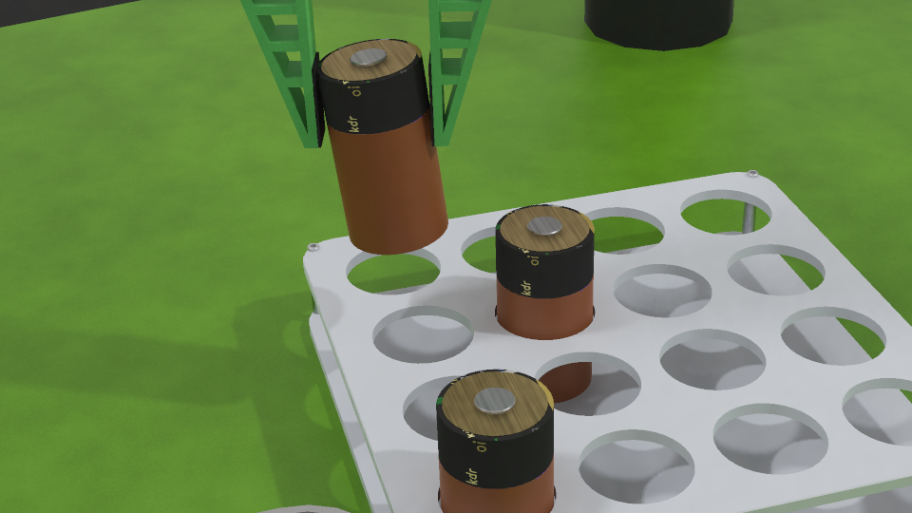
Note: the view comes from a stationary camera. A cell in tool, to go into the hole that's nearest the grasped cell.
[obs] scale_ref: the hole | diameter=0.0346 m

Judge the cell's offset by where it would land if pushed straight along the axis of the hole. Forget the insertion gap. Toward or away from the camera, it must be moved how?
Toward the camera
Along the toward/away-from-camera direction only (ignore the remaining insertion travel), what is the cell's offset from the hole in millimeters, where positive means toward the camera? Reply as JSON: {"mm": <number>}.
{"mm": -7}
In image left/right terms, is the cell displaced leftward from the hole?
Yes
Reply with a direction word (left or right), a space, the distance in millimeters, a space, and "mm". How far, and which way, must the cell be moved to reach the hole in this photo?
right 6 mm
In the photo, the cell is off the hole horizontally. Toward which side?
The left side
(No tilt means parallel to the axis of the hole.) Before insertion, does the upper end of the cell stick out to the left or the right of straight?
left
